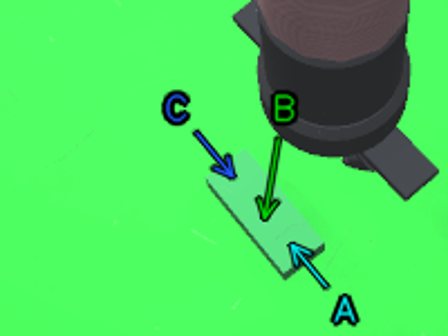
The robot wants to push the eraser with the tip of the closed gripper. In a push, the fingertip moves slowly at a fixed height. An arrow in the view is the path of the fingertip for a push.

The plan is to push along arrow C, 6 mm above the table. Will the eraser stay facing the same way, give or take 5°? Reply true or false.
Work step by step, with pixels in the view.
The push goes from [196, 132] to [232, 176].
In the view, it goes mostly down.
The center of mass is at [265, 214].
The push's line passes through the center of mass.
Pushing down, through the center of mass, slides it with almost no turn.
Answer: true
